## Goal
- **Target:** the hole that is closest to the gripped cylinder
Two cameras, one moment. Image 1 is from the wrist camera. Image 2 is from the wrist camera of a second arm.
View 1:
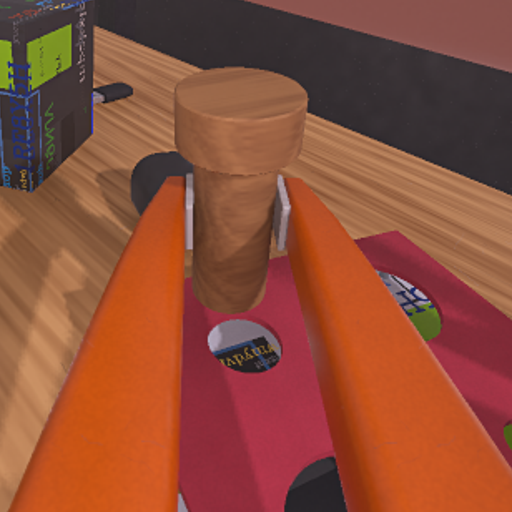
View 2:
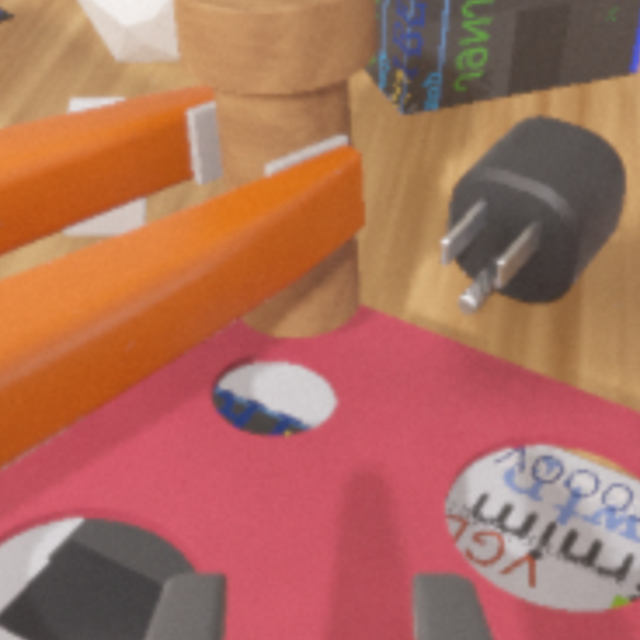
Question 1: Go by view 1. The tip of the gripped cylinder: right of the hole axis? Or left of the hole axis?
Left
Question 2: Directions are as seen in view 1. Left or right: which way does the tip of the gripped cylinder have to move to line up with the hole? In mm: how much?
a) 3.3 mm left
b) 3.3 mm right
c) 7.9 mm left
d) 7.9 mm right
d
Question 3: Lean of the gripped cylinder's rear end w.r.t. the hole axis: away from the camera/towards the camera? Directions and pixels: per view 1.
Towards
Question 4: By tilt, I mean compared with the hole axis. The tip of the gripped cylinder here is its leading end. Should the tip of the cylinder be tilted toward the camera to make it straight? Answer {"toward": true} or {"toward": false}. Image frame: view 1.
{"toward": true}
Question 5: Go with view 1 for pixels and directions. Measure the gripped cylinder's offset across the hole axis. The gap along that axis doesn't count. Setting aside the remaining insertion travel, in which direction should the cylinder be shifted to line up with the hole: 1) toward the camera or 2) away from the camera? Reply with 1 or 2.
1
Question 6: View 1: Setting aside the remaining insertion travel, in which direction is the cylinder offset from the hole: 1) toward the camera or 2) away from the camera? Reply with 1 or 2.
2
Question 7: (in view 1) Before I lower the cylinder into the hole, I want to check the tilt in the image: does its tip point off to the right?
Yes
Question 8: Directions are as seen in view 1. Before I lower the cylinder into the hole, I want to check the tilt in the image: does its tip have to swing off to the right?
No
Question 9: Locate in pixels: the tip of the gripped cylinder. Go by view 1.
(228, 285)
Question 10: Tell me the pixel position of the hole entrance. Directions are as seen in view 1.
(245, 341)
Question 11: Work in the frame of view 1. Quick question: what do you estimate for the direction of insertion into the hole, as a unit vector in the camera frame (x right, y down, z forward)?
[-0.10, 0.89, 0.44]
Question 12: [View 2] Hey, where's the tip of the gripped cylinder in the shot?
(298, 300)
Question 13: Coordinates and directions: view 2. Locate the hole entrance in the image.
(273, 393)
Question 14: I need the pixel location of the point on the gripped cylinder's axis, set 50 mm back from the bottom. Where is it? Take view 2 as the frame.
(278, 47)
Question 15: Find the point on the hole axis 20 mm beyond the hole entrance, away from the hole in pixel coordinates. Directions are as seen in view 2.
(276, 304)
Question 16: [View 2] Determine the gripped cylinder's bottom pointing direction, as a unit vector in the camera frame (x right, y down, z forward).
[0.06, 0.85, 0.52]
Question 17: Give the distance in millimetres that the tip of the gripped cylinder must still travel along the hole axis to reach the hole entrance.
13.0 mm
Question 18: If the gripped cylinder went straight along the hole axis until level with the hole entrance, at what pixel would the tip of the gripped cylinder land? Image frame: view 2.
(296, 356)
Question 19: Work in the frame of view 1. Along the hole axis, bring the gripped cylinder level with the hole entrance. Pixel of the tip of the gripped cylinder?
(223, 317)
